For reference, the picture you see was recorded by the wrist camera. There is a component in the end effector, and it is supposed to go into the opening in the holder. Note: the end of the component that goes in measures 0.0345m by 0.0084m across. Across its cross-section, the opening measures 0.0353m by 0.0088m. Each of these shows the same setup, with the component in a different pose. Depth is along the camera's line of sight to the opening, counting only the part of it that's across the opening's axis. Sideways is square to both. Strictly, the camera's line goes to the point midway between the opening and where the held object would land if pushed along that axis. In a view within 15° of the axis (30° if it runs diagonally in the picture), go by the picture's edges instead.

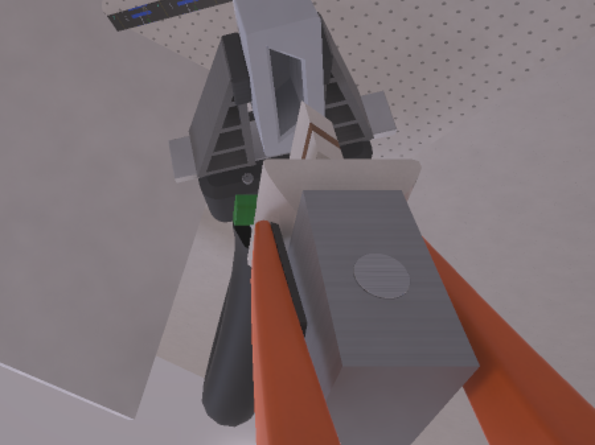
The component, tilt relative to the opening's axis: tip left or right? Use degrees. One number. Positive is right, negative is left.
+3
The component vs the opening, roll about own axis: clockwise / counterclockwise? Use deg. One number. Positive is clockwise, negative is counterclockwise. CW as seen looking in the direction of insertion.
+14
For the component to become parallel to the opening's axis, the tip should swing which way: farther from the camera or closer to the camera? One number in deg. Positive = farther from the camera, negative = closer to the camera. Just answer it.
-3
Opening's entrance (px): [289, 94]
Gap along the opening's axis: 17.1 mm

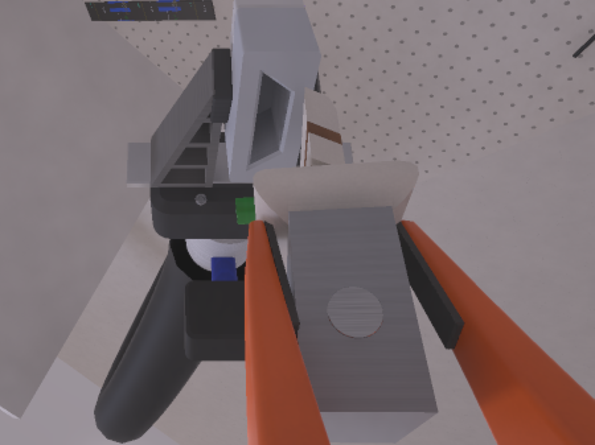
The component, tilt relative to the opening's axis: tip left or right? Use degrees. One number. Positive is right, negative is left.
+6
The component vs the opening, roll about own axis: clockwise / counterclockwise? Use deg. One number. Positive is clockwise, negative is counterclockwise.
-9
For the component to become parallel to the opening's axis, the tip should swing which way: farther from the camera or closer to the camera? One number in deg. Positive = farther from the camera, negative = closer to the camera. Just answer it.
+11
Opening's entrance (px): [270, 124]
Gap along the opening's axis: 5.6 mm

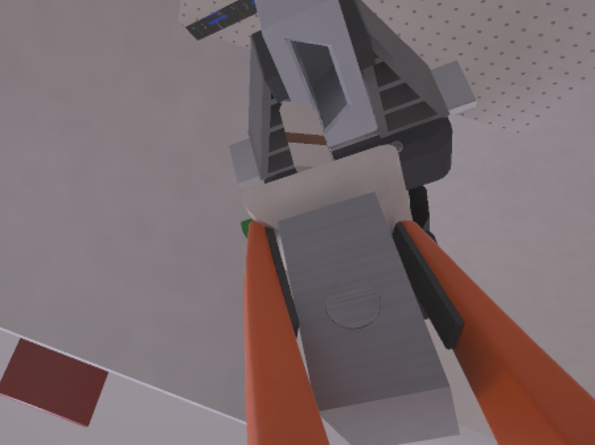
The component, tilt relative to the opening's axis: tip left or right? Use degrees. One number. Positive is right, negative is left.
-1
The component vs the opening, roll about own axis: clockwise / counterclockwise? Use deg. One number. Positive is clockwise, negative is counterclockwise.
+1
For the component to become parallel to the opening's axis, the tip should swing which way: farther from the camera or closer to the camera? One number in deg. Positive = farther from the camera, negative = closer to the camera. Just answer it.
+8
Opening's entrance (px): [323, 84]
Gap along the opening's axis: 11.3 mm

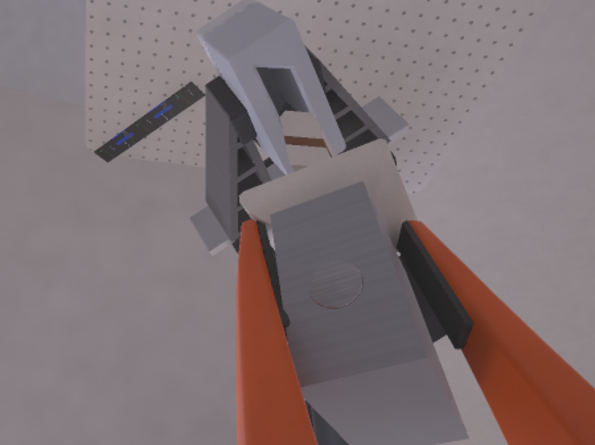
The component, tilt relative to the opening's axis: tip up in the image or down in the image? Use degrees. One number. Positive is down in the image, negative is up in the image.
-21
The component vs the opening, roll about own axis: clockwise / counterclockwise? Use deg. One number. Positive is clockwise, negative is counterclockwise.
-3
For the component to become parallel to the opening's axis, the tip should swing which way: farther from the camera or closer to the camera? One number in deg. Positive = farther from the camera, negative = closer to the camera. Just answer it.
-1
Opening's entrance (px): [292, 107]
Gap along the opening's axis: 8.9 mm

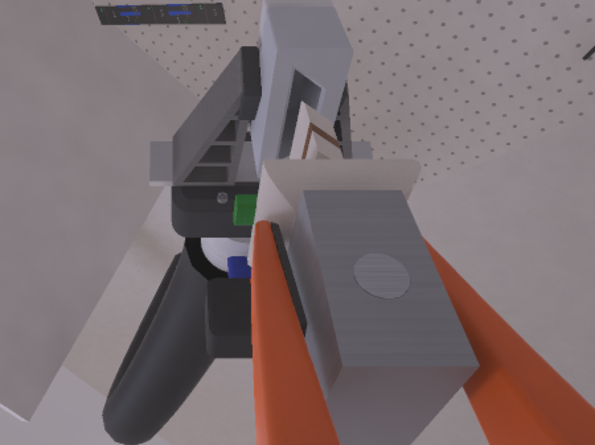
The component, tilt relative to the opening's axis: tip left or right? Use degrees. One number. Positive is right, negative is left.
0
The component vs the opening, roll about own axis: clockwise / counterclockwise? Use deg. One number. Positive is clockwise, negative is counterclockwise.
0
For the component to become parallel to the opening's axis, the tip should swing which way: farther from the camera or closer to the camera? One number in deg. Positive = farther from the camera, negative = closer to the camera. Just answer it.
0
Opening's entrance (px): [300, 120]
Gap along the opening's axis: 7.5 mm

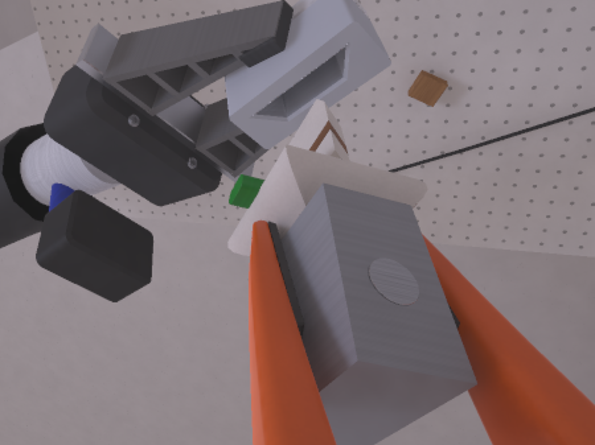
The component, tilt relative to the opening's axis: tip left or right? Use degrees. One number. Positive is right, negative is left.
+3
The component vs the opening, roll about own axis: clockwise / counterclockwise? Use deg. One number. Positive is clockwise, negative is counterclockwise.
-27
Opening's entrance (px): [306, 92]
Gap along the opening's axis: 22.0 mm

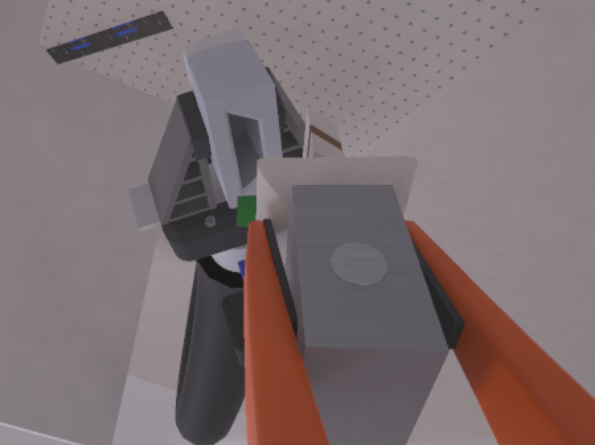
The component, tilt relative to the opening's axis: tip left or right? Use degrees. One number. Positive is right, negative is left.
+13
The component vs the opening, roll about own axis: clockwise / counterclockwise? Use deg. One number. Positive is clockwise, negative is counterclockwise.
+8
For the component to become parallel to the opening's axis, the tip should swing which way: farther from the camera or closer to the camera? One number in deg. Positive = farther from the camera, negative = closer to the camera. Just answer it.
-11
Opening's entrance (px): [249, 151]
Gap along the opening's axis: 11.5 mm
